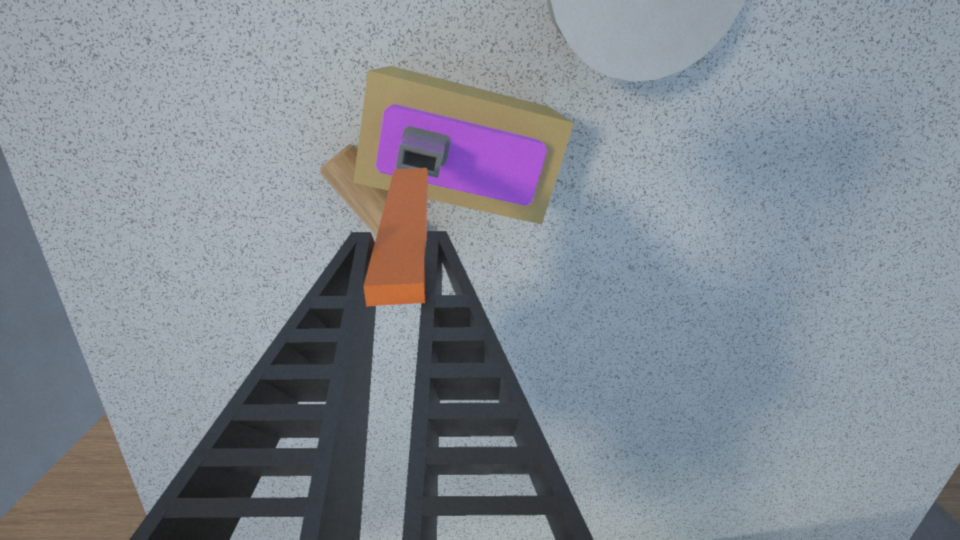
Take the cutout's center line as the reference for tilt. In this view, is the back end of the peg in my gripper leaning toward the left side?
No
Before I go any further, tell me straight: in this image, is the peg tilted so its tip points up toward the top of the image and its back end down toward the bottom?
Yes
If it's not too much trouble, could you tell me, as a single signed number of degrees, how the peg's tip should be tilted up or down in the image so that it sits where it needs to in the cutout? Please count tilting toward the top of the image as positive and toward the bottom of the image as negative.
-2.6°
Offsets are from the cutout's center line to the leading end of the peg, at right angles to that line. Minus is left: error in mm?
-2 mm
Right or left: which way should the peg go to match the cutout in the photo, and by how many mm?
Right, 2 mm
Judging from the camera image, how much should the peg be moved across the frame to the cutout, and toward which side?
2 mm toward the right
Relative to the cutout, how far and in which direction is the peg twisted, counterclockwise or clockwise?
It's twisted 14.3° counterclockwise.
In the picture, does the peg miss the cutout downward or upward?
It misses downward in the picture.
